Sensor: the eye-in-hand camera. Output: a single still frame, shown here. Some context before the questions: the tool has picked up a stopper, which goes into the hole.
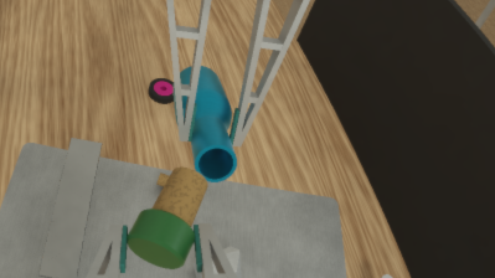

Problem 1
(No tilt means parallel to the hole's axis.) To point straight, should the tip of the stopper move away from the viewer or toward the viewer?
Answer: away
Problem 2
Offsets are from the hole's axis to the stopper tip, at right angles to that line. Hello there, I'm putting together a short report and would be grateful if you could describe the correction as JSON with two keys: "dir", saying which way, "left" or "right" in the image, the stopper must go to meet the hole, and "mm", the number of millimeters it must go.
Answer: {"dir": "right", "mm": 12}
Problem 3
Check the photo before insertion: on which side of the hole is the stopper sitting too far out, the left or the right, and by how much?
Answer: The left, 12 mm
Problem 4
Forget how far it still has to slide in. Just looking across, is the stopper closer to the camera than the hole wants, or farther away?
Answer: closer
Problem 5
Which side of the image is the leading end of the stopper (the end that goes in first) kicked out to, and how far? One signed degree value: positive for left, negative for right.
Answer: -29°
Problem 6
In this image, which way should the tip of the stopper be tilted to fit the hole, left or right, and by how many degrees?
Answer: Left, 29 degrees
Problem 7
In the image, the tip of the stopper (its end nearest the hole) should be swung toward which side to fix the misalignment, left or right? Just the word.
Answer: left
